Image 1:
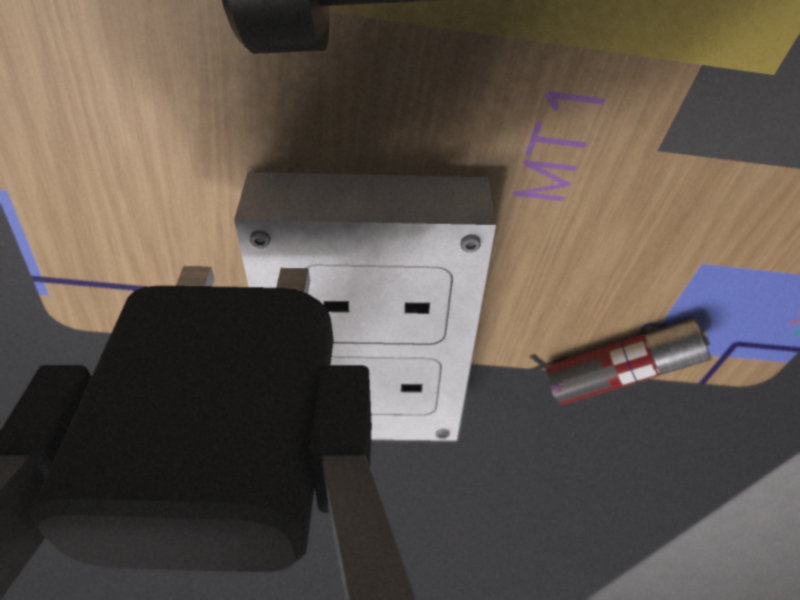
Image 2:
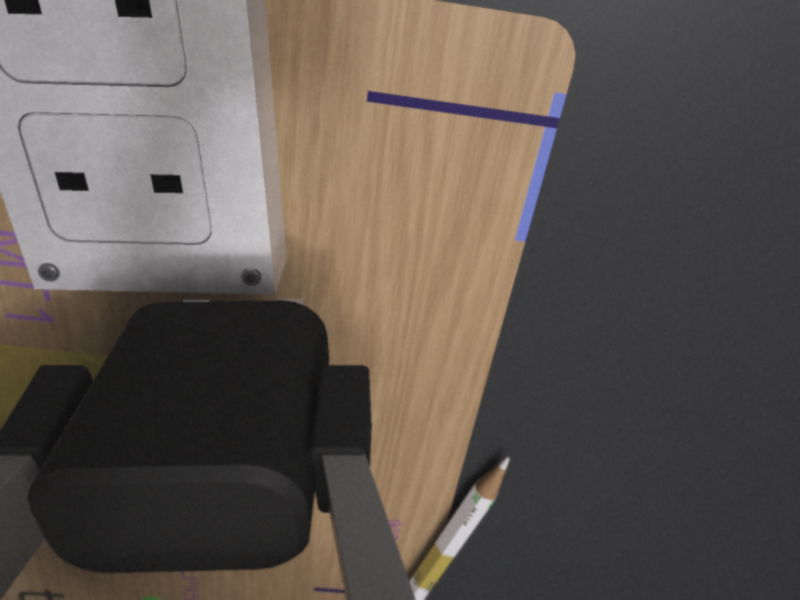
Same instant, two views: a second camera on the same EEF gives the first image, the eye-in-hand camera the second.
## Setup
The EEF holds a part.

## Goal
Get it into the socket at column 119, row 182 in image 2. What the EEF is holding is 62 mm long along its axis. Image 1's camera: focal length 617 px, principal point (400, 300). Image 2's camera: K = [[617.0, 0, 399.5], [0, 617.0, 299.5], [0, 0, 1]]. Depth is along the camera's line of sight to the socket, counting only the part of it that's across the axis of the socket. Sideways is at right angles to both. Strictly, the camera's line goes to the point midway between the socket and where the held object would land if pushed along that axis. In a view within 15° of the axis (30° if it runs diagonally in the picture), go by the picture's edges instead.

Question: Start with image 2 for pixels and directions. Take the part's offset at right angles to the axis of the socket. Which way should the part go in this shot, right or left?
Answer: It should go left.

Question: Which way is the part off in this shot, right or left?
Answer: It's off to the right.

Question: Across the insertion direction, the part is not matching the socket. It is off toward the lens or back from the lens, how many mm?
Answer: Back from the lens, 3.7 mm.
